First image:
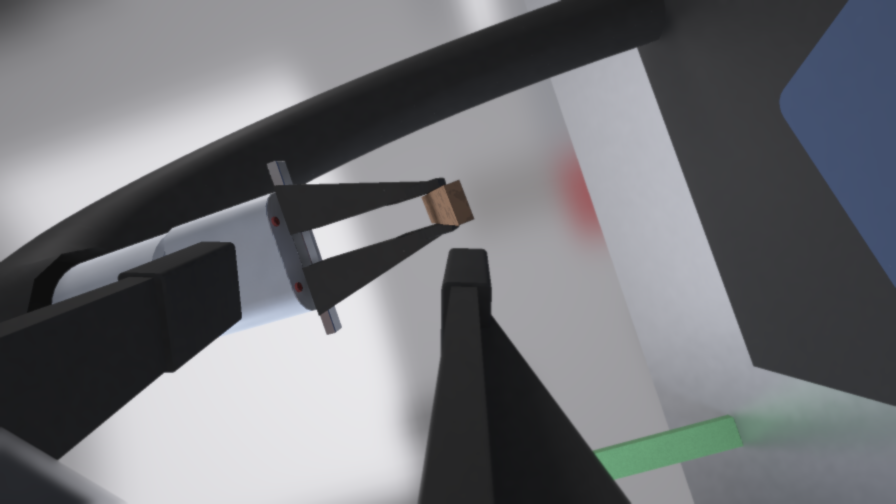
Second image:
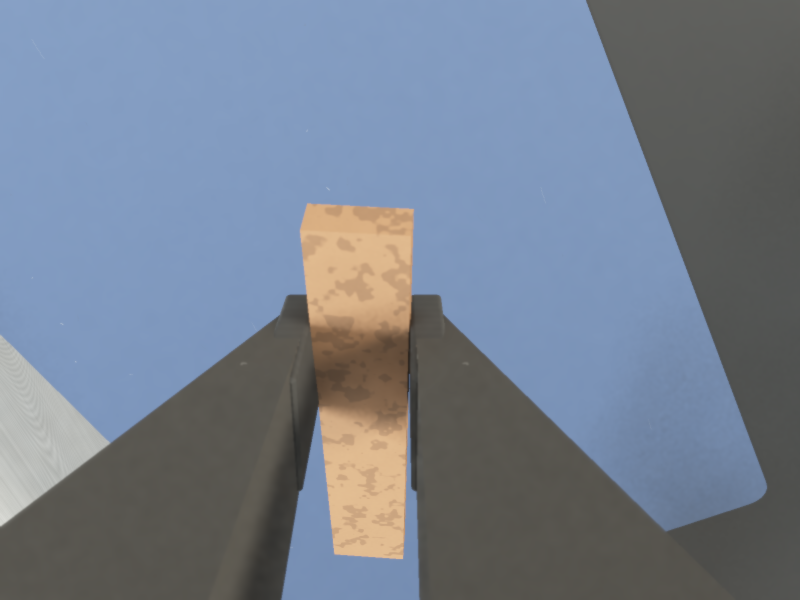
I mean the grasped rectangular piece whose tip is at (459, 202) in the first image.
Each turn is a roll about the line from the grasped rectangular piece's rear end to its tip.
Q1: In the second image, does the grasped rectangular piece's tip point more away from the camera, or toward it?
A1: Away
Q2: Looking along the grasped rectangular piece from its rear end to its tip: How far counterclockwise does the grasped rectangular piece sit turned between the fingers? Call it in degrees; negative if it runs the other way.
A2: -4
